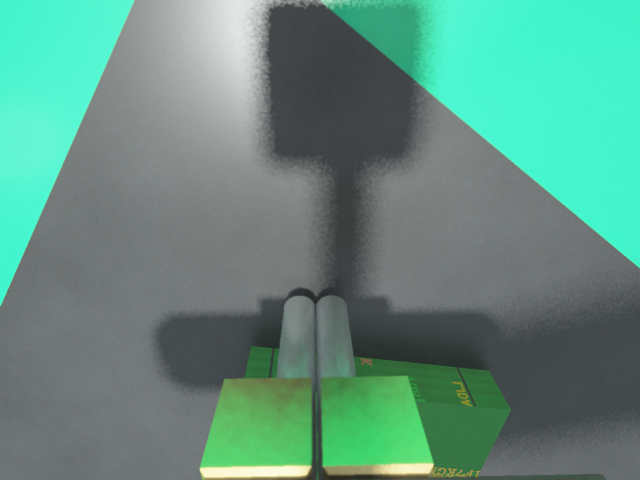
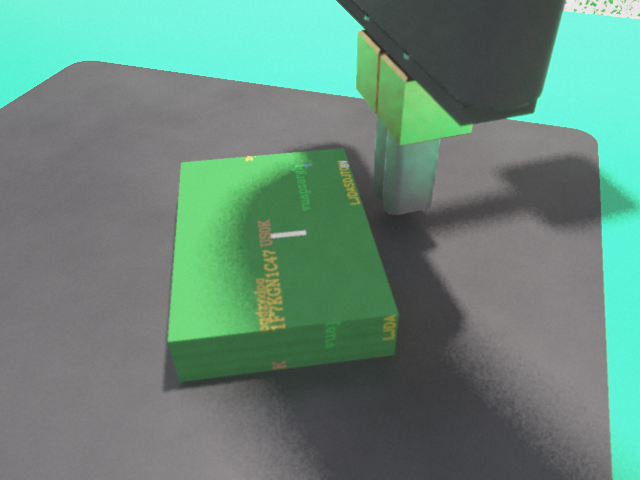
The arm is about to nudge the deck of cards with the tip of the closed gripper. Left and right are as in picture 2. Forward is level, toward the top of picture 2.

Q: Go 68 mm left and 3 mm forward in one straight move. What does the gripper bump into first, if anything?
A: The deck of cards
